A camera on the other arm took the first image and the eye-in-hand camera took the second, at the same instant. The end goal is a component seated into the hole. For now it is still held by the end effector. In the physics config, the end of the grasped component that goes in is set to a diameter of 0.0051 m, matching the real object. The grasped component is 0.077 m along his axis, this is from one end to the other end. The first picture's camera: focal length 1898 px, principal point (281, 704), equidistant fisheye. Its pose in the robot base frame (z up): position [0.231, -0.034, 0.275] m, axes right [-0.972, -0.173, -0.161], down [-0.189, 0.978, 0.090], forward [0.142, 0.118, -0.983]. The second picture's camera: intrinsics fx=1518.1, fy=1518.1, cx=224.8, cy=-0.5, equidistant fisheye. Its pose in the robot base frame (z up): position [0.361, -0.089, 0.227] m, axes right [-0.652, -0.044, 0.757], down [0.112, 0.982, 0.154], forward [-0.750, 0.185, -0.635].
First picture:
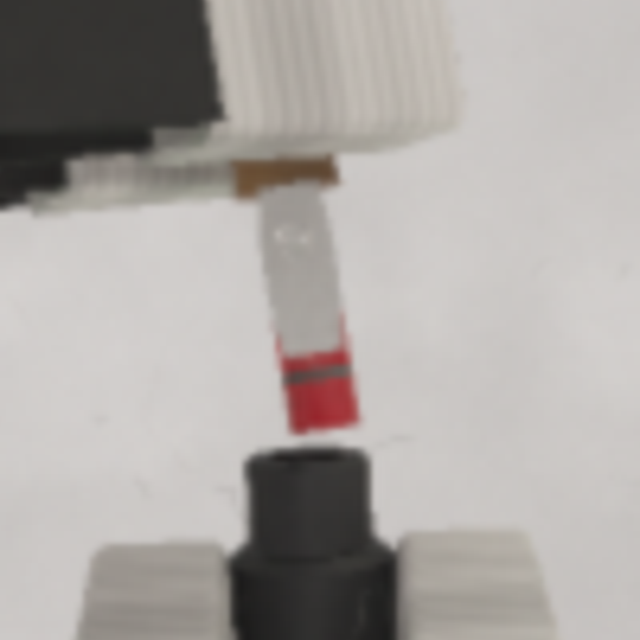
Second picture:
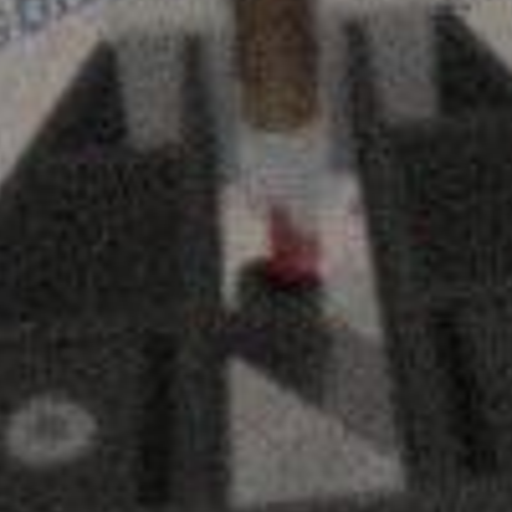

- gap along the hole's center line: 1.8 mm
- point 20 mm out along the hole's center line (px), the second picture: (303, 101)
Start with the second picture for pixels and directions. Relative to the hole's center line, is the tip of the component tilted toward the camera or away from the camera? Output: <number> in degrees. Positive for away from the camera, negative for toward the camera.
+2
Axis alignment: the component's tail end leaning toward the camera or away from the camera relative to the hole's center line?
toward
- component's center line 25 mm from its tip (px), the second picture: (273, 34)
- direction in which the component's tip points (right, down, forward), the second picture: [0.10, 0.88, 0.46]
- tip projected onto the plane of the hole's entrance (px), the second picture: (294, 274)
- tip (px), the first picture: (325, 430)
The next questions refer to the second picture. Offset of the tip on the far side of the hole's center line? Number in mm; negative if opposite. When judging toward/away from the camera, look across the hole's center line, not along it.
+1.0
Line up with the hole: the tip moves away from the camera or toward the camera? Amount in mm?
toward, 1.0 mm
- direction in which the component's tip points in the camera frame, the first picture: [0.15, 0.98, 0.14]
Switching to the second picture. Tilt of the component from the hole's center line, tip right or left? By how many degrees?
right, 10°
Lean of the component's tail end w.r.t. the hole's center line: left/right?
left
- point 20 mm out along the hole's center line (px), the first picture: (293, 170)
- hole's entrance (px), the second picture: (281, 278)
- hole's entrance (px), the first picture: (307, 455)
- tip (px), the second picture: (296, 259)
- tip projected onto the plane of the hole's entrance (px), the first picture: (327, 455)
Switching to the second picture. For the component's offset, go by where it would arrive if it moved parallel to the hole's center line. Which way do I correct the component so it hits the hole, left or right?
left
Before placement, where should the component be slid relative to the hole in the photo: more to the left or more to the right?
It should be slid more to the left.
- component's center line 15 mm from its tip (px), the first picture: (292, 219)
